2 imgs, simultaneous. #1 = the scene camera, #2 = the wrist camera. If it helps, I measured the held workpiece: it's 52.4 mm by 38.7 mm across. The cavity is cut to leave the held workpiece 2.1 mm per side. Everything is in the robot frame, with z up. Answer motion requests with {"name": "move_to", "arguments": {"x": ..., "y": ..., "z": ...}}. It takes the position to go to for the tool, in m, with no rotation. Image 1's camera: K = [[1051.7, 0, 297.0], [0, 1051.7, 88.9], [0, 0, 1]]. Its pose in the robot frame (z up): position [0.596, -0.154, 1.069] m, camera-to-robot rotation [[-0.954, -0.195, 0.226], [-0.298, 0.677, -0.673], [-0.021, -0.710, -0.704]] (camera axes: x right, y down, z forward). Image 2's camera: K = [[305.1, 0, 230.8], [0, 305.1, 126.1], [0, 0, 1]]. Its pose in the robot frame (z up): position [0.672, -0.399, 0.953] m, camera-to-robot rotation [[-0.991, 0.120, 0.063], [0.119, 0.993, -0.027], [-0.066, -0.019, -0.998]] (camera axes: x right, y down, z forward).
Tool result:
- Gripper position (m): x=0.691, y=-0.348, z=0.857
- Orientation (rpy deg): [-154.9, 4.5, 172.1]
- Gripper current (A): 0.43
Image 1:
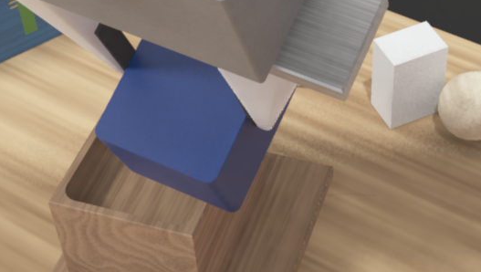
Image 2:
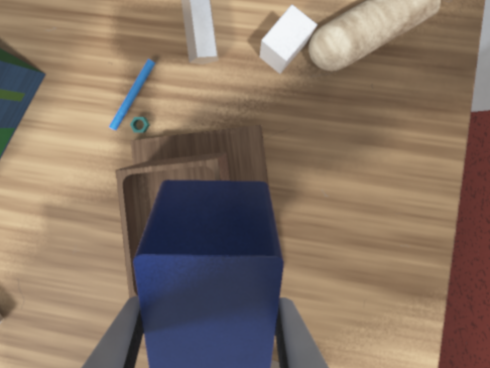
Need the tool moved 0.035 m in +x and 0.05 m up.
{"name": "move_to", "arguments": {"x": 0.726, "y": -0.348, "z": 0.907}}
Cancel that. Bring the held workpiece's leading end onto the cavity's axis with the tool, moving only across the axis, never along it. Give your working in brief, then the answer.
Now at x=0.691, y=-0.348, z=0.857
Move by x=0.021, y=0.002, z=0.000
x: 0.691 + 0.021 = 0.712
y: -0.348 + 0.002 = -0.346
z: 0.857 + 0.000 = 0.857
Answer: {"name": "move_to", "arguments": {"x": 0.712, "y": -0.346, "z": 0.857}}
